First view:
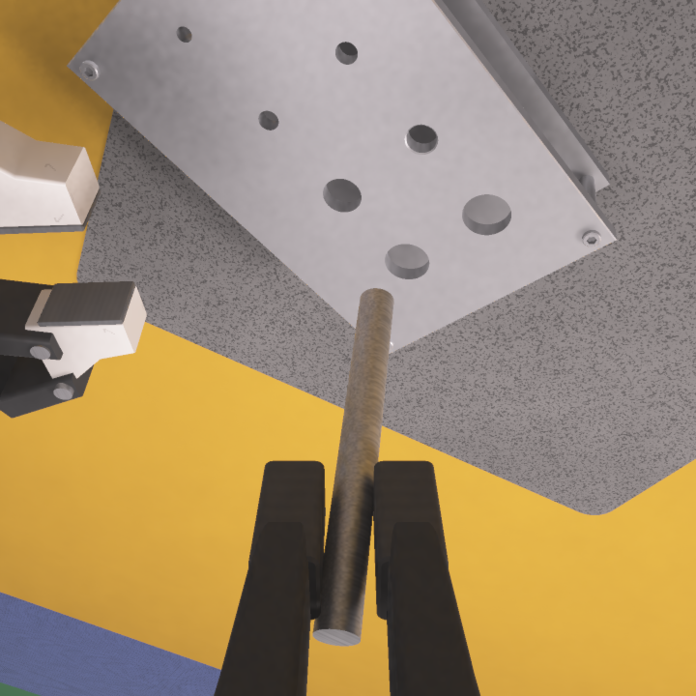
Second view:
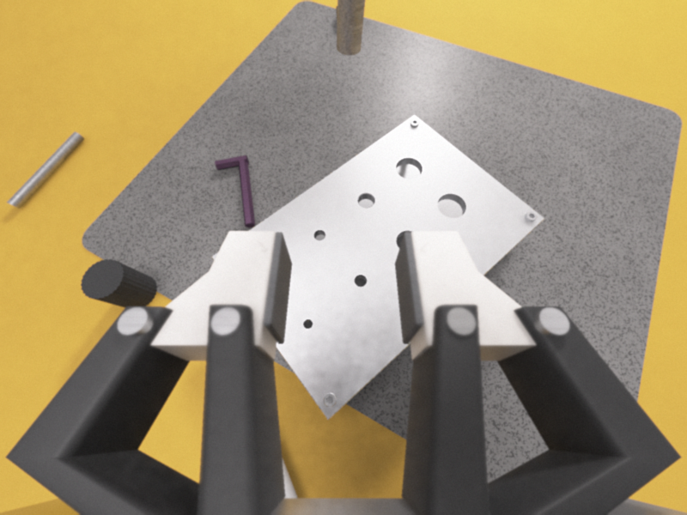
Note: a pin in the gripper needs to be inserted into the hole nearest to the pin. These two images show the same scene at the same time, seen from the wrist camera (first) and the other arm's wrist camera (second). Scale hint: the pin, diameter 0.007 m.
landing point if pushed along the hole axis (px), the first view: (420, 111)
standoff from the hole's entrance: 80 mm
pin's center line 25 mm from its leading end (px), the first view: (365, 398)
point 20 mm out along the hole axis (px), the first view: (413, 177)
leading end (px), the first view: (376, 300)
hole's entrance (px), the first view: (421, 139)
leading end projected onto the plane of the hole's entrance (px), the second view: (350, 201)
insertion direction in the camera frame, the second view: [0.03, 0.36, 0.93]
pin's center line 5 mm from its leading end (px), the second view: (349, 28)
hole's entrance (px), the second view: (366, 200)
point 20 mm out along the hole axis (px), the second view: (368, 177)
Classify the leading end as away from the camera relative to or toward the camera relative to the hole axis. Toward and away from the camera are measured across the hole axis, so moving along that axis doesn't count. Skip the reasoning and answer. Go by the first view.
toward
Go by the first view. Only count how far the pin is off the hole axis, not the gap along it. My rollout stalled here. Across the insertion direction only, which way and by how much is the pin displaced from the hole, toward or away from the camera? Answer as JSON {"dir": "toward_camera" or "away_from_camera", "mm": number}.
{"dir": "toward_camera", "mm": 9}
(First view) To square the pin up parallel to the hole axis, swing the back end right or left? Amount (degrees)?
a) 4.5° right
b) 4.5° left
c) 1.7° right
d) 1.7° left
b
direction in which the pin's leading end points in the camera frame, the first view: [0.11, -0.76, 0.64]
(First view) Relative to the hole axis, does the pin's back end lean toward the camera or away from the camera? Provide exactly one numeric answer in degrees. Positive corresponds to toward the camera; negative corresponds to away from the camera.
-3.4
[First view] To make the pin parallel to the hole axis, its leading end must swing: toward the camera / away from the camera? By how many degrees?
3.4° away
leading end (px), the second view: (348, 47)
